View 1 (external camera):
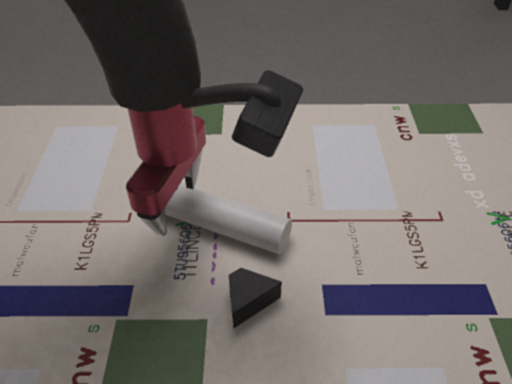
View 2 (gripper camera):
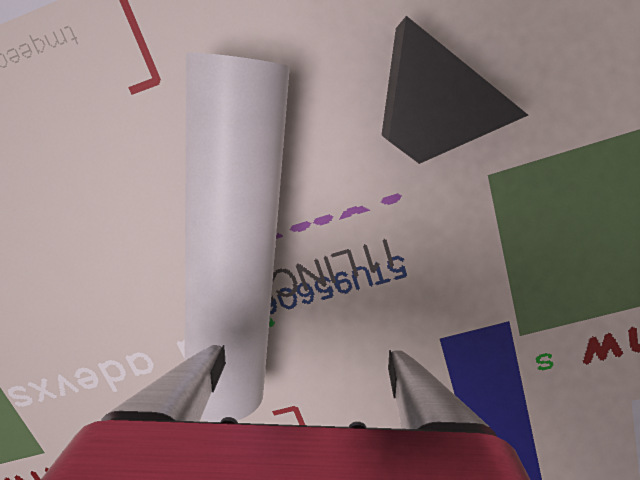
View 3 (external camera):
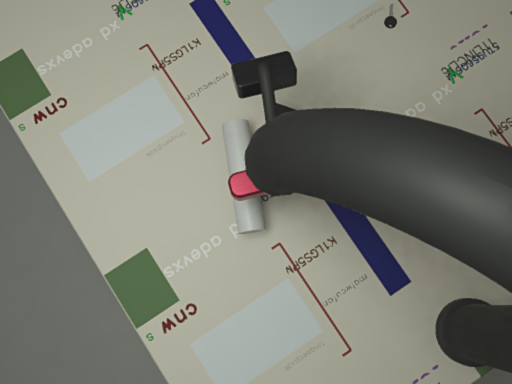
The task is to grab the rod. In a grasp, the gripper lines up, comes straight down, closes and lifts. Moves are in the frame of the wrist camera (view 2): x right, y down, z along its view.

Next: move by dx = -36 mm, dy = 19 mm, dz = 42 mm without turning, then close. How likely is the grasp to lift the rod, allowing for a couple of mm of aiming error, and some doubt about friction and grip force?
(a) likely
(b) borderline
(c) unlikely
b

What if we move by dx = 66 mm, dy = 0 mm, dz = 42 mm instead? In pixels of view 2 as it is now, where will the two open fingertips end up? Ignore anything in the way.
[380, 330] and [510, 334]

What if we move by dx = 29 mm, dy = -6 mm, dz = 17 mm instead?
[301, 328] and [450, 332]
